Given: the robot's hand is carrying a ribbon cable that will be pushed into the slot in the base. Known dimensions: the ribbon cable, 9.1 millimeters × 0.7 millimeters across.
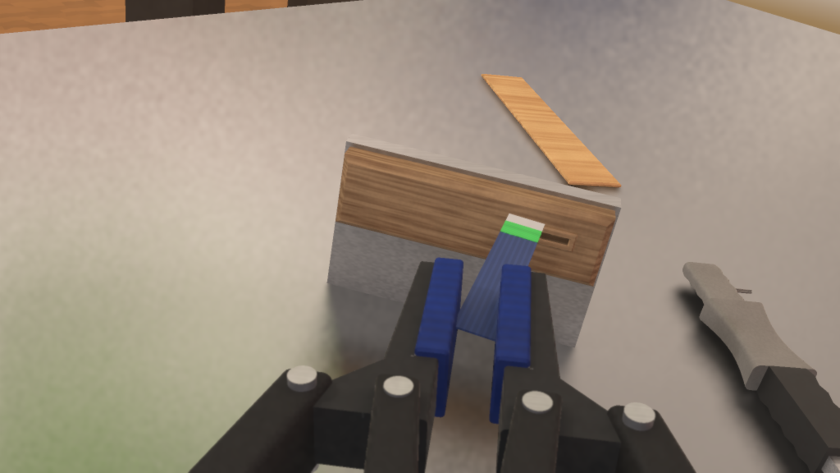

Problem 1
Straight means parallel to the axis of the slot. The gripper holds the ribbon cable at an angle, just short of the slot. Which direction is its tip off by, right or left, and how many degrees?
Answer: Right, 6 degrees
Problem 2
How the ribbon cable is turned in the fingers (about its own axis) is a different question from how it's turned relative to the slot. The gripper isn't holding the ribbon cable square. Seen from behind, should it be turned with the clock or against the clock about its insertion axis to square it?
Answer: It should be turned against the clock.
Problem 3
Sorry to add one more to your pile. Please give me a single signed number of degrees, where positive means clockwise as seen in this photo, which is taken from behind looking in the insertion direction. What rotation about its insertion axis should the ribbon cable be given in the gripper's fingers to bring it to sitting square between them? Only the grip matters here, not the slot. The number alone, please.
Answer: -8
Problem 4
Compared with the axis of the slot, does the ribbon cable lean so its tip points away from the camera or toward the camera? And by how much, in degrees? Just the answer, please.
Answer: 0°
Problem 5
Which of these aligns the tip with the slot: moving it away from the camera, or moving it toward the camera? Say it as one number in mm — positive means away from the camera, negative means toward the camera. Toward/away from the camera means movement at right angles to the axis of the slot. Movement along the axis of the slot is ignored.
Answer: 7.4
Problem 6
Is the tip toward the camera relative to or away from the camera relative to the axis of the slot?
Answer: Toward
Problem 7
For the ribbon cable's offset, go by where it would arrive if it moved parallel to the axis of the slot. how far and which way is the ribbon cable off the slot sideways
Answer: 6.1 mm left
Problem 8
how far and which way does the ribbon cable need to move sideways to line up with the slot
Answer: 6.1 mm right
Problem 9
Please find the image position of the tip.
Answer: [526, 220]
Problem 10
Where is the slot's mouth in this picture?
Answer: [548, 238]
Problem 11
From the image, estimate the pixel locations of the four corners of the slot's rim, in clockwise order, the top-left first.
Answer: [530, 230], [569, 239], [567, 245], [528, 236]
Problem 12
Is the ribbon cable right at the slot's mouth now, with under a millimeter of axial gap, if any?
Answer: No
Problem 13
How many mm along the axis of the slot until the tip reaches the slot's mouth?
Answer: 6.7 mm
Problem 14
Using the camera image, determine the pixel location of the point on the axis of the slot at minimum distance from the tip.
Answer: [547, 250]
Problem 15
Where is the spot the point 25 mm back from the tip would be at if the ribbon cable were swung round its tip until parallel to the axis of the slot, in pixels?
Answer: [517, 270]
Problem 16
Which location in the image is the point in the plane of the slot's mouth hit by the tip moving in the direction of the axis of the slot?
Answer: [528, 208]
